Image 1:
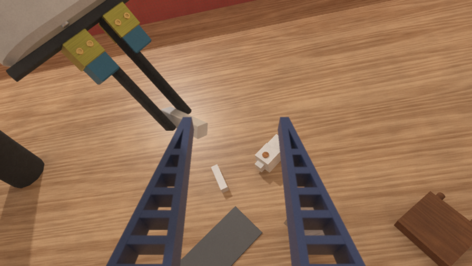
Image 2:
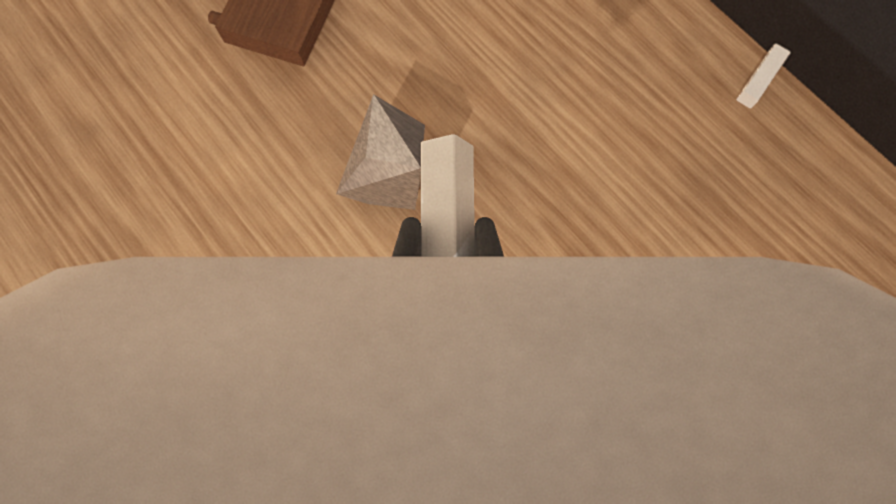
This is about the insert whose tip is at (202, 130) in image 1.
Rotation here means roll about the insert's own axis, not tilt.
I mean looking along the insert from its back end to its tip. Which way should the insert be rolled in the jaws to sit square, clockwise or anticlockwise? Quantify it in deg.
Clockwise, 31°
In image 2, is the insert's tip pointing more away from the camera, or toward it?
Away
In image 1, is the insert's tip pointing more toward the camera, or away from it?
Toward
